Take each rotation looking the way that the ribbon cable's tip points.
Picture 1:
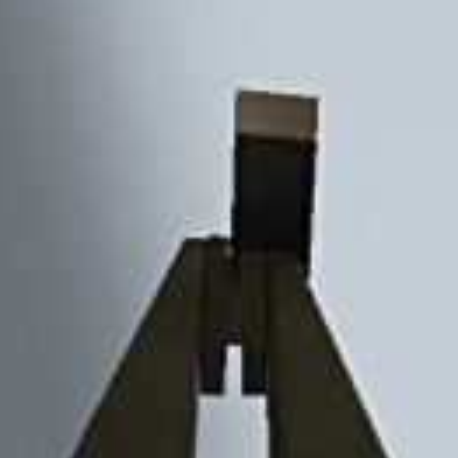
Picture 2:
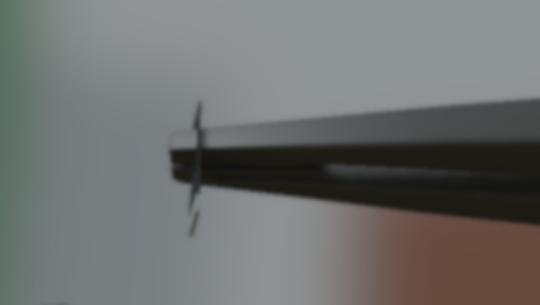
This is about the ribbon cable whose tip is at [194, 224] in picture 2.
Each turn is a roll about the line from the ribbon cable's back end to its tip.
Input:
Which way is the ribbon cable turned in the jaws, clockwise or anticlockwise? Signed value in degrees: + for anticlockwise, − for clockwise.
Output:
12
